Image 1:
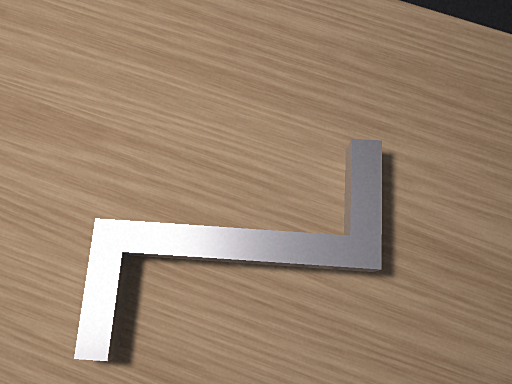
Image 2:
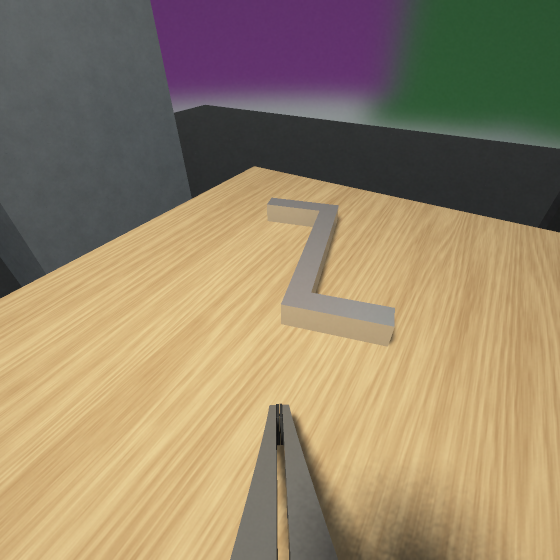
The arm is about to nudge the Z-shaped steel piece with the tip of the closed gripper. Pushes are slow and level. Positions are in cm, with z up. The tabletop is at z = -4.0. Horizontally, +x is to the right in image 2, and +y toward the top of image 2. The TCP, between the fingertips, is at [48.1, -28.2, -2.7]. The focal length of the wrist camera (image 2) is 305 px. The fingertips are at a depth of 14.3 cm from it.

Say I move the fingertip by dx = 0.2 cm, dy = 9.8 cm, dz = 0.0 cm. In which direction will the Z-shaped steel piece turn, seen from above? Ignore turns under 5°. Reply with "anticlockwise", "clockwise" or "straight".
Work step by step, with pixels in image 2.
The push goes from [279, 416] to [282, 281].
In image 2, it goes mostly up.
The center of mass is at [315, 253].
The push's line passes left of the center of mass.
Pushing up, left of the center of mass, turns it clockwise.
Answer: clockwise

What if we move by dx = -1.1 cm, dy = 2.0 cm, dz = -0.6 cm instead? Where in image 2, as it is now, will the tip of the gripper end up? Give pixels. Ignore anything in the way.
[259, 384]

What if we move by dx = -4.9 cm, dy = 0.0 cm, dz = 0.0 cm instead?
[174, 416]

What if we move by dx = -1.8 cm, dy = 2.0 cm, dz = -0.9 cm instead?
[246, 387]
